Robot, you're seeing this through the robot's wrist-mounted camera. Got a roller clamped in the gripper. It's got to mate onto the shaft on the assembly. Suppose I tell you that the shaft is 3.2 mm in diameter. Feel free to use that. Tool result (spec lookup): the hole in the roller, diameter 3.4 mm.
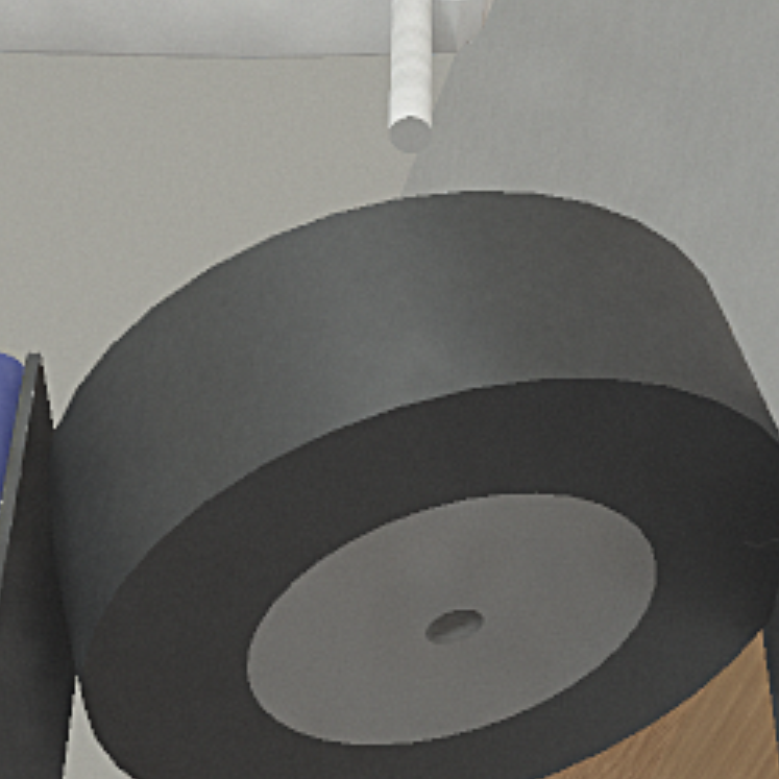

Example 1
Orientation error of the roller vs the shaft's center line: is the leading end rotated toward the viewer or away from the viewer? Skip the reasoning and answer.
Toward
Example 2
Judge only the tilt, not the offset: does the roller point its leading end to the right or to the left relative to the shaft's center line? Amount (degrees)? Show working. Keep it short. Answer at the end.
Leading end at (391, 436)
10 mm back along its center line: (434, 565)
If it were straight, that would be at (389, 545)
The difference has a component of 45.7 px to the right
At about 17.13 px/mm, that's 45.7 / 17.13 = 2.7 mm
Its tail end leans asin(2.7 / 10) = 16° that way, so its leading end points to the left
Answer: Left, 16°
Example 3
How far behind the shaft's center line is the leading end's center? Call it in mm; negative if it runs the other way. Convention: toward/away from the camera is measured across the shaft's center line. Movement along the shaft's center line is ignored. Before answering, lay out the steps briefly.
Leading end at (391, 436), shaft at (410, 134)
Gap along the axis ≈ 33.3 mm
Pushed straight on, it lands at (397, 148)
Its miss has a component of 14.2 px away from the viewer
Scale that way ≈ 11.78 px/mm
Offset = 14.2 / 11.78 = 1.2 mm
Answer: 1.2
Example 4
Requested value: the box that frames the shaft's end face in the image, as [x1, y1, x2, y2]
[389, 116, 432, 153]
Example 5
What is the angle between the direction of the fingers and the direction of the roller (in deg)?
16°
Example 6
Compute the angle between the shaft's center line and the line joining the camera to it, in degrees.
31°
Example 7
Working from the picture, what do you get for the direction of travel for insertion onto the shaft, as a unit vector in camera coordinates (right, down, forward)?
[0.00, -0.63, 0.78]
